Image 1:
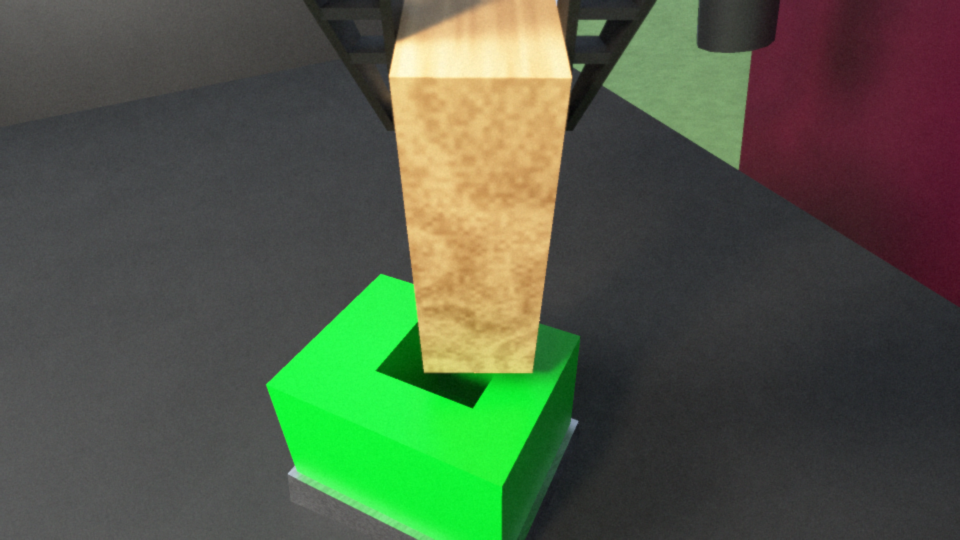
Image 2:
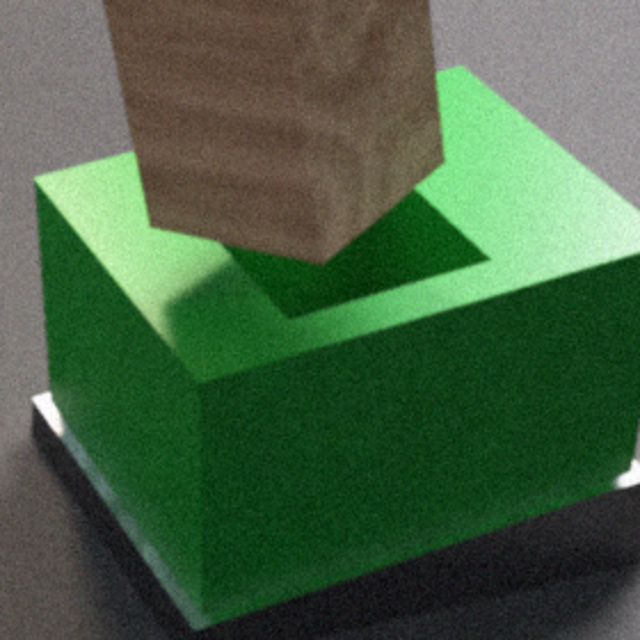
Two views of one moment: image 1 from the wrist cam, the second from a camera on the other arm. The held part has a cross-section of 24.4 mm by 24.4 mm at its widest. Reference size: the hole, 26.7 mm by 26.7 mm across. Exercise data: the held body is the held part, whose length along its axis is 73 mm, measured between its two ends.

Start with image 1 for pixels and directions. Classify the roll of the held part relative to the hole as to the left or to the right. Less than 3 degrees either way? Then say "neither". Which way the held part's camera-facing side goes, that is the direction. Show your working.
Across its leading end, its midline runs from (427, 328) to (529, 329)
Matched to the hole, that would run from (433, 311) to (524, 348)
So it's rolled about 27° to the right
Answer: right
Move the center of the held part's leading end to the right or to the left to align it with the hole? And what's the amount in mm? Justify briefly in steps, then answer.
Leading end at (478, 329), hole at (449, 352)
Gap along the axis ≈ 8.4 mm
Pushed straight in, it lands at (479, 354)
Its miss has a component of 29.0 px to the right
Scale that way ≈ 4.02 px/mm
Offset = 29.0 / 4.02 = 7.2 mm
Answer: left, 7.2 mm
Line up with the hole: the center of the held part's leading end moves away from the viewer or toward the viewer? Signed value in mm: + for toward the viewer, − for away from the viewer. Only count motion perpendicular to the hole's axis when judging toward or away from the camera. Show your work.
Image 1: leading end at (478, 329), hole at (449, 352)
Image 2: leading end at (297, 195), hole at (336, 233)
Let g be the gap along the axis, d the offset away from image 1's camera, and s the offset to the right in image 1
s ≈ 7.2 mm
In image 1 it looks 4.9 mm out along the axis: 0.71 g + 0.71 d - 0.02 s = 4.9
In image 2 it looks 4.1 mm out along the axis: 0.84 g - 0.27 d - 0.46 s = 4.1
Solving: g = 8.4 mm, d = -1.3 mm
Answer: -1.3
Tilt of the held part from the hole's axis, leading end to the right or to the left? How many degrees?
left, 1 degree
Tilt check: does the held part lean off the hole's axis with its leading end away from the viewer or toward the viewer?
away
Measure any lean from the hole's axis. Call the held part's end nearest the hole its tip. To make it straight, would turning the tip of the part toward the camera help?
Yes
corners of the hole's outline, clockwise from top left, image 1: (431, 305), (520, 334), (472, 408), (374, 370)
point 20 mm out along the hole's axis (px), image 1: (445, 290)
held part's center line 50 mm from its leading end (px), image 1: (479, 159)
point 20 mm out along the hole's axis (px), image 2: (343, 79)
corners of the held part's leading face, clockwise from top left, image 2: (149, 227), (274, 134), (445, 162), (322, 263)
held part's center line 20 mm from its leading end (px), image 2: (271, 28)
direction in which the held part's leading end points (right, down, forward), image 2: [0.20, 0.78, 0.60]
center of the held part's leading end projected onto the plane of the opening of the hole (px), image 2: (295, 258)
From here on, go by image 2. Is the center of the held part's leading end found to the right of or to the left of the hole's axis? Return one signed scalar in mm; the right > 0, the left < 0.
-4.7
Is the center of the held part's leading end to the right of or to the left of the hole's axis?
left
